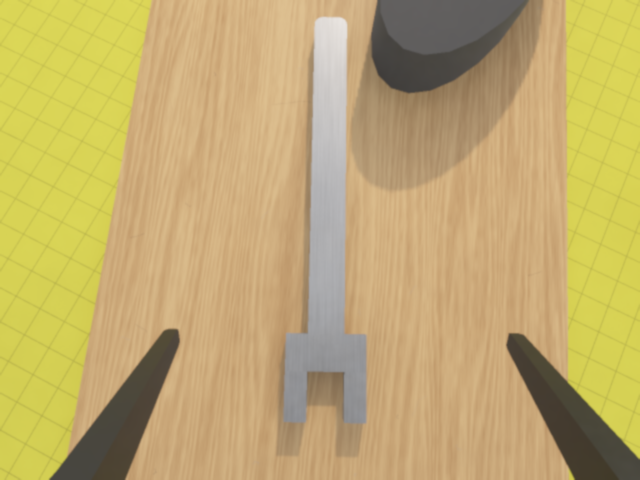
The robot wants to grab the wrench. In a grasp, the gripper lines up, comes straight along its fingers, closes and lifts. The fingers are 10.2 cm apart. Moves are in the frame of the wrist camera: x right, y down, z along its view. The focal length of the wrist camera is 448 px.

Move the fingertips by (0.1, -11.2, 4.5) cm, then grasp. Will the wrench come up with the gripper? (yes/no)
no
